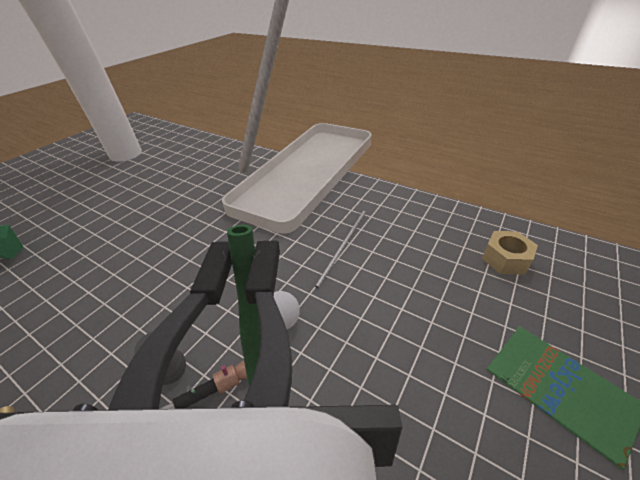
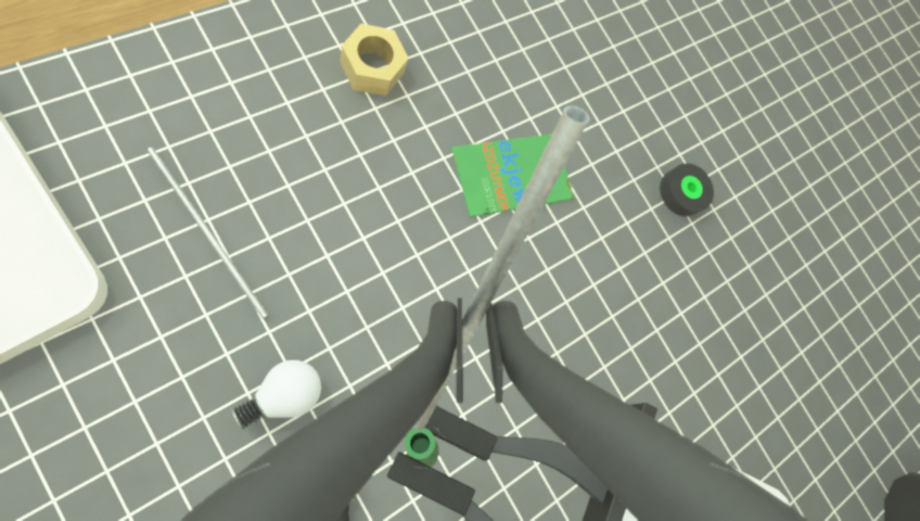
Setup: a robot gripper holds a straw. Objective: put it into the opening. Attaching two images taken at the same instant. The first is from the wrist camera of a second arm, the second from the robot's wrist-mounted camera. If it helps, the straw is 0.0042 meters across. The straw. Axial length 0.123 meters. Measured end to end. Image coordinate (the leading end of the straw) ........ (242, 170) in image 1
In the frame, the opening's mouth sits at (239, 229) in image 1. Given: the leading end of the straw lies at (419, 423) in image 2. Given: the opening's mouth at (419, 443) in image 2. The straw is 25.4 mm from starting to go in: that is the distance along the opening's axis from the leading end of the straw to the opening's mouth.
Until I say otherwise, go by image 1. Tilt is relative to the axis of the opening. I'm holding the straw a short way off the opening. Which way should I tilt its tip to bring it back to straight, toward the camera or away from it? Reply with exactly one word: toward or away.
toward
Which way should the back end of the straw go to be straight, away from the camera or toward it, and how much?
Away from the camera, 9 degrees.
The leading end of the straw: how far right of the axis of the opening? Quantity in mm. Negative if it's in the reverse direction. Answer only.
4.5
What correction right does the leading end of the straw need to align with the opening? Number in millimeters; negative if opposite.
-4.5
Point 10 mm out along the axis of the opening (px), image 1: (236, 208)
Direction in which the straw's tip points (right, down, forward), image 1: [-0.33, 0.81, 0.49]
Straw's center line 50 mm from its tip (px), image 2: (458, 347)
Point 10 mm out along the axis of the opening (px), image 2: (419, 441)
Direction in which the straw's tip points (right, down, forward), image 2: [-0.25, 0.60, 0.76]
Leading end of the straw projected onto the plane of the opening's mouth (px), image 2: (420, 429)
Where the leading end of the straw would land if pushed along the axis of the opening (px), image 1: (250, 228)
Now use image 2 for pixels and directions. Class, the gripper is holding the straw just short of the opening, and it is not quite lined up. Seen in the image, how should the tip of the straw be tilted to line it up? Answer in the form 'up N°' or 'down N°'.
up 16°
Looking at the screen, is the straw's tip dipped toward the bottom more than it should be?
Yes
